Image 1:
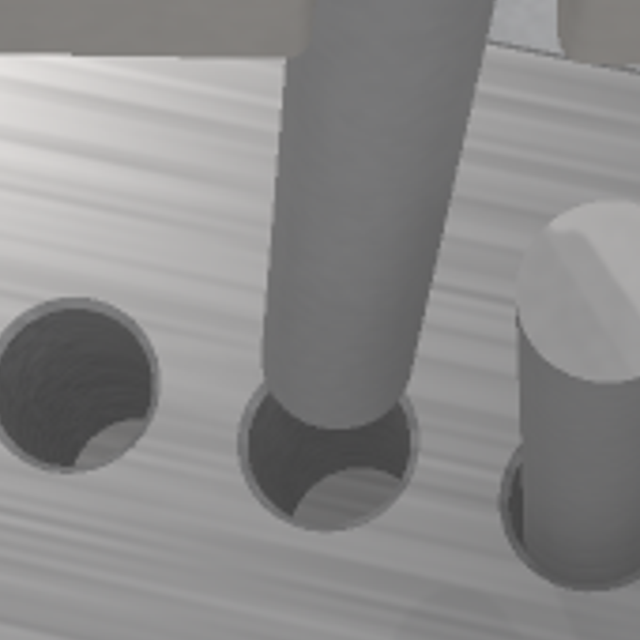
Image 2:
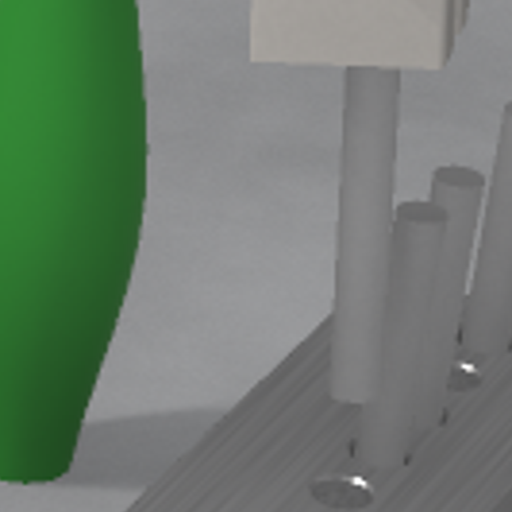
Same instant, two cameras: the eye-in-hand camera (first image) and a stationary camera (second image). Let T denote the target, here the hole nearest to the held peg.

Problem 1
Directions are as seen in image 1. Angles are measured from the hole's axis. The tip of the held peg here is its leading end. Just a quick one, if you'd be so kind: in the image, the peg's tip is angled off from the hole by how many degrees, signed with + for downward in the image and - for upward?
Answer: +7°
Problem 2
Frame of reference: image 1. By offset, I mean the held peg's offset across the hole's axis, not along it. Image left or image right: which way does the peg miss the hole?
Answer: Image right
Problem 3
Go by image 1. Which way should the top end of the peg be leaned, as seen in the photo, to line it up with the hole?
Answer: Left
